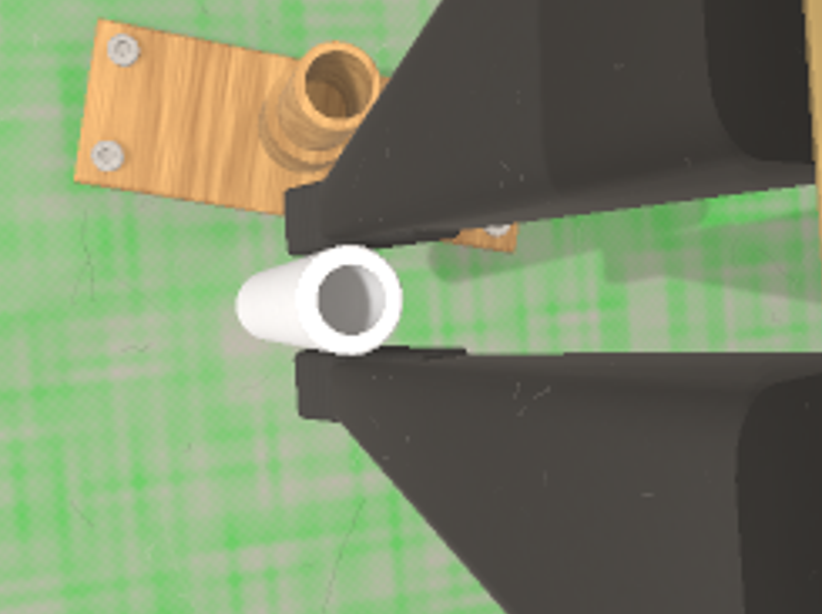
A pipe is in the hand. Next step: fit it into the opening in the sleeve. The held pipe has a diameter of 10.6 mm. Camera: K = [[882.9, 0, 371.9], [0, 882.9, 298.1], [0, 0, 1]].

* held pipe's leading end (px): (271,305)
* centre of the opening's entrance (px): (338,85)
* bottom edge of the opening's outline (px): (338,119)
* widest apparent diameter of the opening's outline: 71 px
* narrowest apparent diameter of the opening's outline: 66 px
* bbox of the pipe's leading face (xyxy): [236, 270, 305, 340]
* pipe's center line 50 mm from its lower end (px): (349,300)
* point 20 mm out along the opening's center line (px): (367,51)
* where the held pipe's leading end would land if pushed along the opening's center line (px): (268,305)
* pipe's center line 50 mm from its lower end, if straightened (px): (331,313)

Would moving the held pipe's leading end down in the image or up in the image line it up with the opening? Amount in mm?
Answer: up, 35 mm

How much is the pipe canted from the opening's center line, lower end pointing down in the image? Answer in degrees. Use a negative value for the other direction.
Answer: 1

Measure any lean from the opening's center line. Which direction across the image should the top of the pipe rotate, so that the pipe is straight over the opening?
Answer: Left

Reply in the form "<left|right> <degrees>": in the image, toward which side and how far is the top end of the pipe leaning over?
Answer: right 2

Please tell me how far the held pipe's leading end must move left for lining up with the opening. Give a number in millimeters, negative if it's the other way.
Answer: -11

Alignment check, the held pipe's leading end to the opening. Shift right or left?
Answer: right
